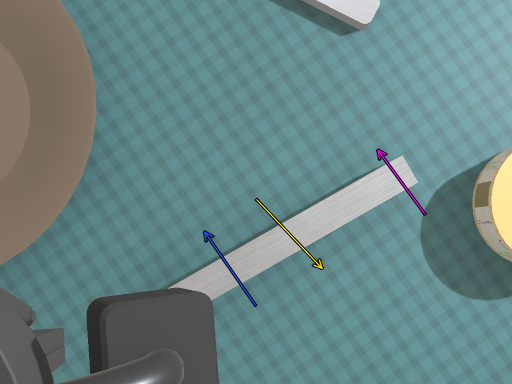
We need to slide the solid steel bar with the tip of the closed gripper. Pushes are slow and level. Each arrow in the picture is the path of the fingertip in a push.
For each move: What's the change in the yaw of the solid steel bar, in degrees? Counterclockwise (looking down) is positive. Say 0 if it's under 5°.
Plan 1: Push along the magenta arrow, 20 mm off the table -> 19
